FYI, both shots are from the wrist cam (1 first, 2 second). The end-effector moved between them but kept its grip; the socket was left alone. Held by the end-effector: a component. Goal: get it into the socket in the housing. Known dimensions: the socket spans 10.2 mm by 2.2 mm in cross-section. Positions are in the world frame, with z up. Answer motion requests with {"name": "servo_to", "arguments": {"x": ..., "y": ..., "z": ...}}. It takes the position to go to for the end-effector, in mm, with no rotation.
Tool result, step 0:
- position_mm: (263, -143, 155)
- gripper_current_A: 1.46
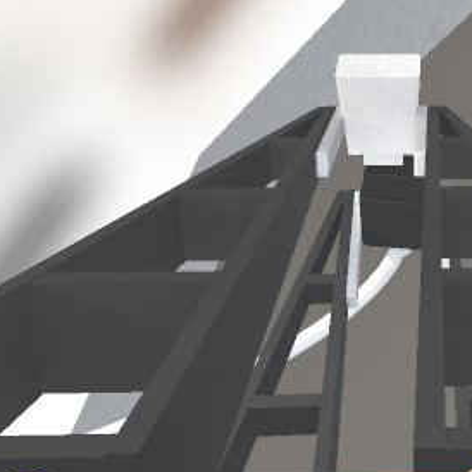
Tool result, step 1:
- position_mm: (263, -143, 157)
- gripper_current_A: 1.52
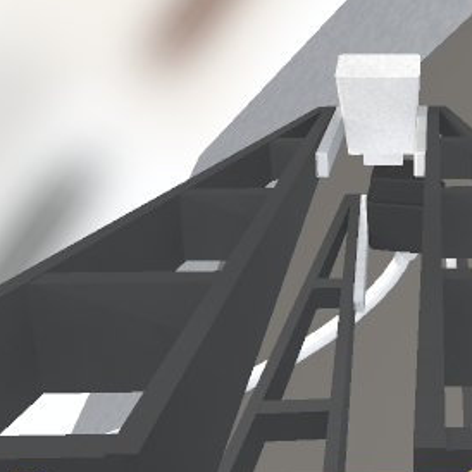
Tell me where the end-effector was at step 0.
(263, -143, 155)
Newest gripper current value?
1.52 A
